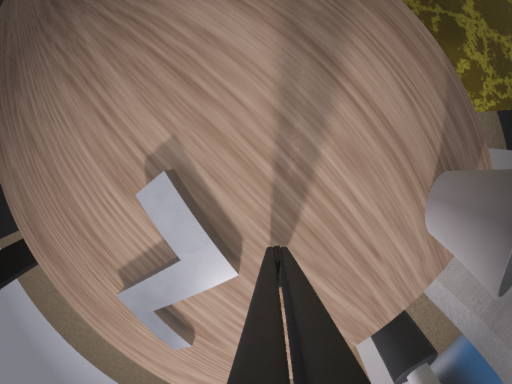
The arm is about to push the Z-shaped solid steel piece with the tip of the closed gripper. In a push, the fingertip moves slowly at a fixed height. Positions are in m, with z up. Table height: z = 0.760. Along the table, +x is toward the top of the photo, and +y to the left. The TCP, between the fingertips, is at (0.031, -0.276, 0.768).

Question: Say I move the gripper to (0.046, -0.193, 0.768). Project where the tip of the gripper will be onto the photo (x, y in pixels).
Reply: (148, 231)

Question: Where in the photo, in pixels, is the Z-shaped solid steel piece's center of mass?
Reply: (168, 284)

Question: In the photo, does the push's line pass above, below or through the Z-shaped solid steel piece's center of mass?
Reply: Above it

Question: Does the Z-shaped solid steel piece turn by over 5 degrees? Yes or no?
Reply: Yes

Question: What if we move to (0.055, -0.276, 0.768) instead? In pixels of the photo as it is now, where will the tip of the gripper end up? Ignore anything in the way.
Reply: (277, 222)

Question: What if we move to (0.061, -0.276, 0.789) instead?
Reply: (281, 223)
